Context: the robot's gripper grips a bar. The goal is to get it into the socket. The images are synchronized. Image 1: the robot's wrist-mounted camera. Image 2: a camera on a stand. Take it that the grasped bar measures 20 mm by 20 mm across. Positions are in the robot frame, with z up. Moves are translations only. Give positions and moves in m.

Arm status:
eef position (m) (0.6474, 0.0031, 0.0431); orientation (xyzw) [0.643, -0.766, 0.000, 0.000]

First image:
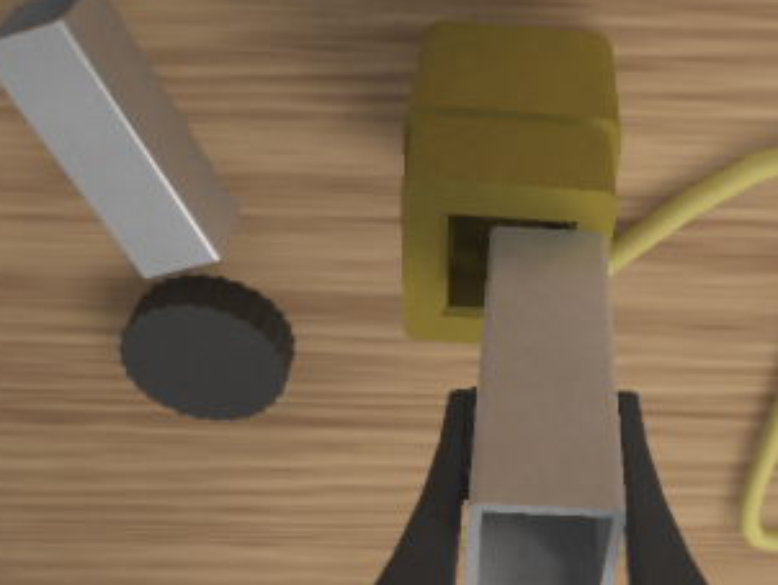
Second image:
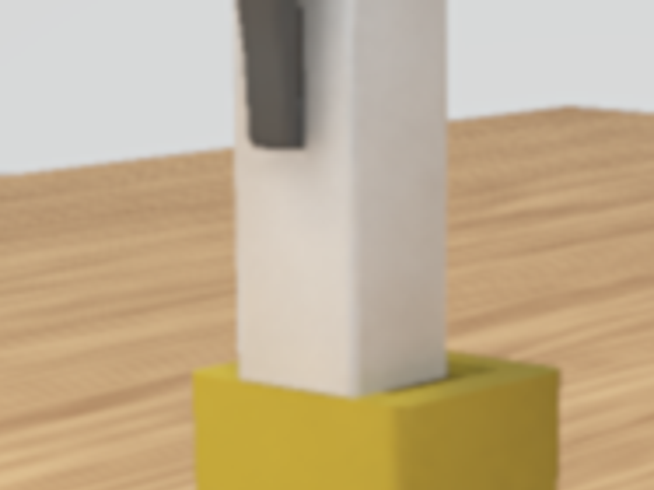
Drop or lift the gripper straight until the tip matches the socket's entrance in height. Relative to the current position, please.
(0.0000, 0.0000, -0.0001)
